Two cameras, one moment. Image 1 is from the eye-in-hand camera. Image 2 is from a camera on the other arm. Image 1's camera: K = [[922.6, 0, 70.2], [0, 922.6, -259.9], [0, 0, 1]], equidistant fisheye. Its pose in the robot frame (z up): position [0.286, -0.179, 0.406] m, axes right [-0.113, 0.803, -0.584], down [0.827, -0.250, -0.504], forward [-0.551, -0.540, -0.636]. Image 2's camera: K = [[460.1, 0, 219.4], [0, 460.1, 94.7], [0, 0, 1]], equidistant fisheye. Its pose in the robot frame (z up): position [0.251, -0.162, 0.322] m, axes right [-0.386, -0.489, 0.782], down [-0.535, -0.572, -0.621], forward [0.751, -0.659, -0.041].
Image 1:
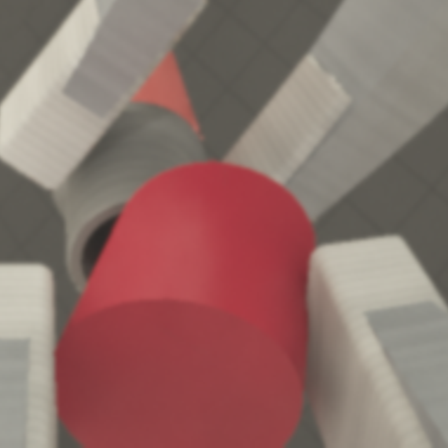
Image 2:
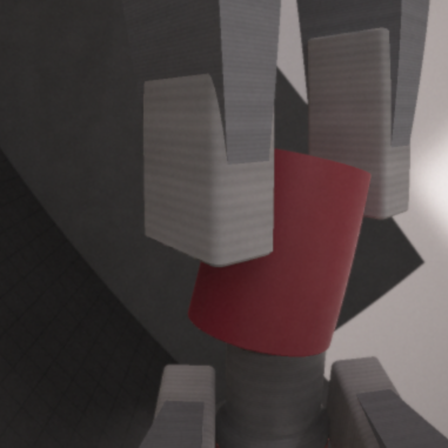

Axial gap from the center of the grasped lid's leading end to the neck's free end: 5 mm

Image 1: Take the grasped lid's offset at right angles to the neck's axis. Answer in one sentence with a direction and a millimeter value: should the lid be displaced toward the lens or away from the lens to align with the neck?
It should be displaced 2 mm away from the lens.
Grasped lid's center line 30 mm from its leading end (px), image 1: [172, 397]

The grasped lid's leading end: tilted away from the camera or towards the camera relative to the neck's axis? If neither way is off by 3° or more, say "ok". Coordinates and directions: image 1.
Away

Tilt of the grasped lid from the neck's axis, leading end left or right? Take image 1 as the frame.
Right

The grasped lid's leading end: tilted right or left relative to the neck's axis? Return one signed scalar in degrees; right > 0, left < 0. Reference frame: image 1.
15.8
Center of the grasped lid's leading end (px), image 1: [215, 246]
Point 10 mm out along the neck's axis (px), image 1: [149, 302]
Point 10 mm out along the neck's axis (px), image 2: [278, 283]
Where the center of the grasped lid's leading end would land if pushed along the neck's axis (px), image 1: [209, 228]
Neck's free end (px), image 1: [142, 259]
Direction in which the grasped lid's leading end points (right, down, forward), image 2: [-0.23, 0.95, -0.20]
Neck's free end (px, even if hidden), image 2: [277, 330]
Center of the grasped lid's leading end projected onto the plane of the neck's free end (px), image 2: [258, 352]
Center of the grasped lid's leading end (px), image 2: [258, 330]
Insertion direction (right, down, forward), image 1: [-0.01, -0.02, 1.00]
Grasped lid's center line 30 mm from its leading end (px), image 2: [299, 161]

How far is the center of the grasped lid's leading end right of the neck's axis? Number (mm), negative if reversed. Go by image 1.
9
